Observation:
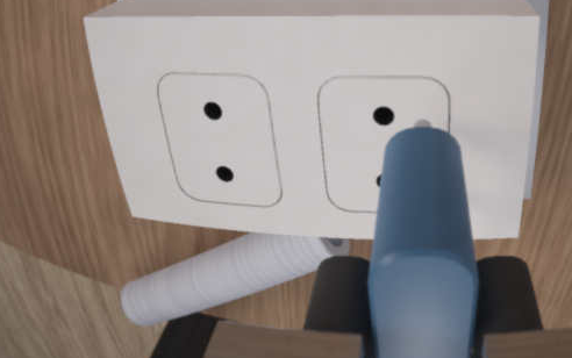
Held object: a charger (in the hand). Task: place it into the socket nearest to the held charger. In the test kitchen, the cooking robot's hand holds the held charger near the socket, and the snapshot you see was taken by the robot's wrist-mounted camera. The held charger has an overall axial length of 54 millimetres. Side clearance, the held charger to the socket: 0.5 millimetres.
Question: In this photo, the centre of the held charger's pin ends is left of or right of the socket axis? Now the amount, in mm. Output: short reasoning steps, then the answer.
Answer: Tip at [422, 161], socket at [384, 150]
Gap along the axis ≈ 4.2 mm
Pushed straight in, it lands at [422, 152]
Its miss has a component of 37.8 px right
Scale that way ≈ 4.05 px/mm
Offset = 37.8 / 4.05 = 9.3 mm
Answer: 9.3 mm right
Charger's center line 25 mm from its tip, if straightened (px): [422, 226]
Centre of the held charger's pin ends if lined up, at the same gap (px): [383, 159]
